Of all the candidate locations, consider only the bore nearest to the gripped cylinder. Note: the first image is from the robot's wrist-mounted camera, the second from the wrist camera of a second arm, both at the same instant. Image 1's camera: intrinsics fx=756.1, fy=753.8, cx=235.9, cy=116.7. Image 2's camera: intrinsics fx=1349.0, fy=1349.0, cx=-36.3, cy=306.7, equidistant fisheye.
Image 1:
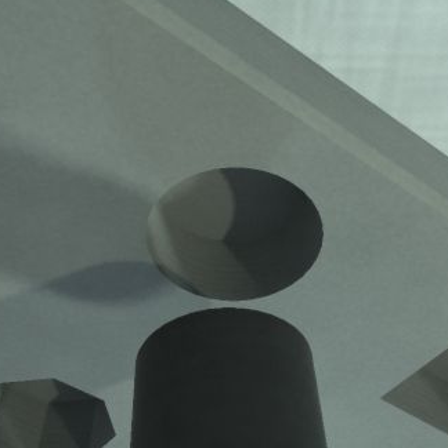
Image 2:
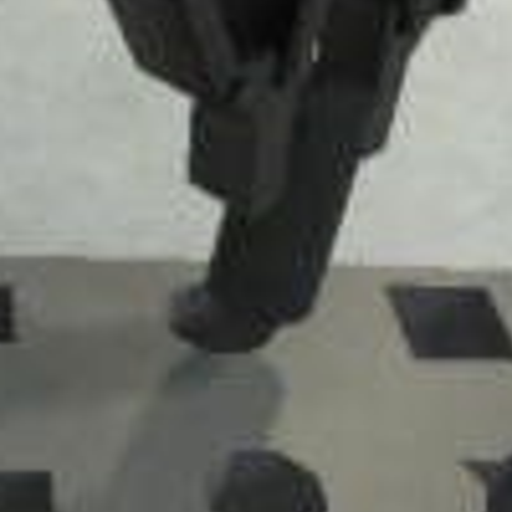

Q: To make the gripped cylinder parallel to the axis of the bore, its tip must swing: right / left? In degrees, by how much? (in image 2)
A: Right, 3°
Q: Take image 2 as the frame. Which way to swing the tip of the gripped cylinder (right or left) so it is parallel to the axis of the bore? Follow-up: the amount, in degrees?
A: Right, 3°
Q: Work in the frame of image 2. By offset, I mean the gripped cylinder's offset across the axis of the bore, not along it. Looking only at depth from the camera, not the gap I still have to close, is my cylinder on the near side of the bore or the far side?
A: It's on the near side.
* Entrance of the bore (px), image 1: (234, 238)
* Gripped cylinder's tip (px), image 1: (224, 366)
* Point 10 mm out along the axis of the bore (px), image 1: (235, 290)
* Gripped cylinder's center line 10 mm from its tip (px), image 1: (227, 436)
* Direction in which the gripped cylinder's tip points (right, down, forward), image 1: [-0.05, -0.58, 0.81]
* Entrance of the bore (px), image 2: (219, 317)
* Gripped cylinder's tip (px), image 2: (260, 290)
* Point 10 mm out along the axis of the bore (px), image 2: (227, 280)
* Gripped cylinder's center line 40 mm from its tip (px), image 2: (307, 123)
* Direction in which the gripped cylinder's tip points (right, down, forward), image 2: [-0.10, 0.78, 0.62]
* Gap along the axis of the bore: 14 mm
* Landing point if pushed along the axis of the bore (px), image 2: (248, 343)
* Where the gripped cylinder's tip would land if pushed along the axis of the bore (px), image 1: (224, 288)
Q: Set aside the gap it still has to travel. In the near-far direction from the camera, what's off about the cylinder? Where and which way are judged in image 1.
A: It's too far from the camera.
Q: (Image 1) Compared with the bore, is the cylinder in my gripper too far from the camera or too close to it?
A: It's too far from the camera.
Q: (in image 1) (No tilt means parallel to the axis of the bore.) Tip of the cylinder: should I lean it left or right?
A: Right.
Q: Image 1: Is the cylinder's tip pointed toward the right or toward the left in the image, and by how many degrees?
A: Toward the left, 2°
